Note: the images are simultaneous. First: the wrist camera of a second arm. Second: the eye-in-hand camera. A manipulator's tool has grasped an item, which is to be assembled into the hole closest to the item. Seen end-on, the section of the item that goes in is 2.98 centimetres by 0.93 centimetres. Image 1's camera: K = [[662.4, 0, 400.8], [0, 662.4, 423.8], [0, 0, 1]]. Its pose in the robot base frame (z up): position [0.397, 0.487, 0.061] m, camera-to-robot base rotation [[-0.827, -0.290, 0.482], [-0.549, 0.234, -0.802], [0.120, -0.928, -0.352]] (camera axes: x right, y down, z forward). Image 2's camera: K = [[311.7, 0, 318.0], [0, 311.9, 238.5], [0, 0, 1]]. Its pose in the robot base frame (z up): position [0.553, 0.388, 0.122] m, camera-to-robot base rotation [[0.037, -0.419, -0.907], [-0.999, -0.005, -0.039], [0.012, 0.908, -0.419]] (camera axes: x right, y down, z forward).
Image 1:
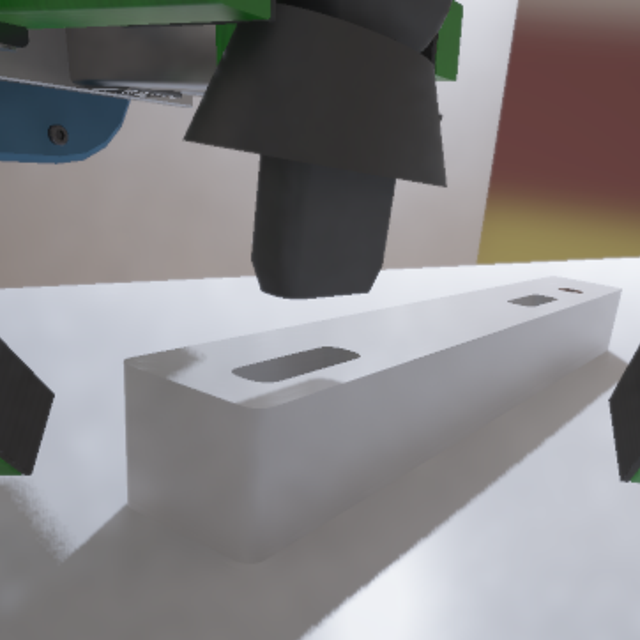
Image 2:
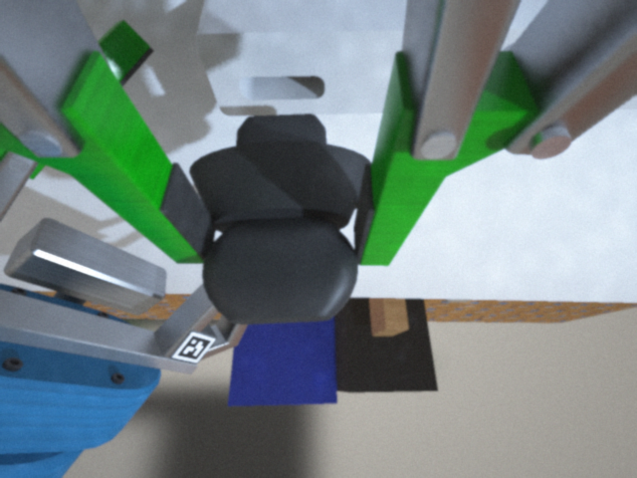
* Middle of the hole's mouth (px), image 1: (301, 362)
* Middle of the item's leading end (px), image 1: (318, 291)
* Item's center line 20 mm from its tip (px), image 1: (333, 170)
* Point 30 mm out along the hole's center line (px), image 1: (313, 191)
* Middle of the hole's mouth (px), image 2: (282, 88)
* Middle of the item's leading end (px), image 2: (282, 123)
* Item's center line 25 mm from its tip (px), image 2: (281, 185)
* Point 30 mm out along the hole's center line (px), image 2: (279, 155)
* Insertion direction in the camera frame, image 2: [-0.01, -0.91, 0.42]
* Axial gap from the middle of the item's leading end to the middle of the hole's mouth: 13.7 mm
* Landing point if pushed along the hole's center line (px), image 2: (283, 94)
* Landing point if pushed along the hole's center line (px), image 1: (313, 366)
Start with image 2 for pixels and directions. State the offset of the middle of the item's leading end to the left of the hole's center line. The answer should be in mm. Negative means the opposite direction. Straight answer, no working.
-0.5
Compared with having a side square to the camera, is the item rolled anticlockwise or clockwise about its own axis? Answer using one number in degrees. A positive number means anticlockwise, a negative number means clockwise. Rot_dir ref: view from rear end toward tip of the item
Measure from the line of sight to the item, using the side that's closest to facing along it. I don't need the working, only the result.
6.8
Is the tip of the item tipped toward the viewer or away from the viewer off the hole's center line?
Toward
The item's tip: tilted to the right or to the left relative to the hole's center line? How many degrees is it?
Left, 2.0°
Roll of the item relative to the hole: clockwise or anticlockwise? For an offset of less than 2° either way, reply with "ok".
ok
